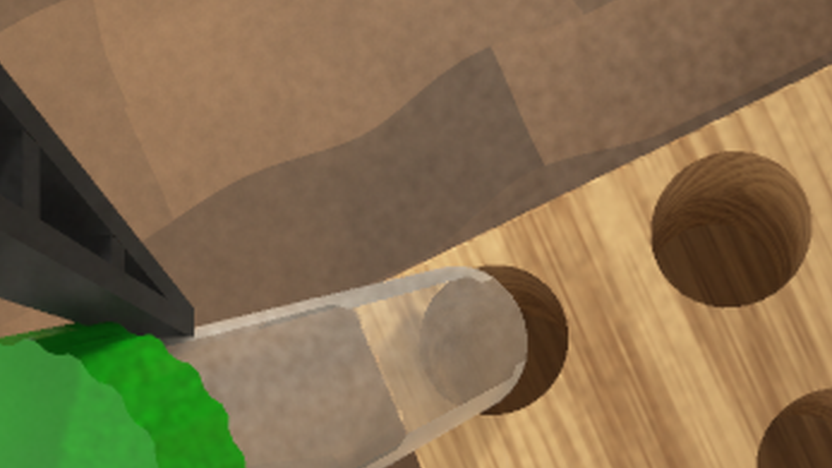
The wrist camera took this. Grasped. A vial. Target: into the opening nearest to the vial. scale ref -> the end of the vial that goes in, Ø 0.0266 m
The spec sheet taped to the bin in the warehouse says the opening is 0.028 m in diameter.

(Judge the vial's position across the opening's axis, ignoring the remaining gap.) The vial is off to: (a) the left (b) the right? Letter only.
a
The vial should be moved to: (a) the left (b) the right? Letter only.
b
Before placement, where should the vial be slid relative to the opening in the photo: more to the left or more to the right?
It should be slid more to the right.
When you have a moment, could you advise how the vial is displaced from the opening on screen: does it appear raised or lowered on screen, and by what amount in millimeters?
Lowered, 0.8 mm
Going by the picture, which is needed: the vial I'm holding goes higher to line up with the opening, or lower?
higher
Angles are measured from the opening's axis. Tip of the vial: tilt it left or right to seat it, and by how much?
Left by 13°
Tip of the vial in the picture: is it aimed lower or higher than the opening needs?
higher
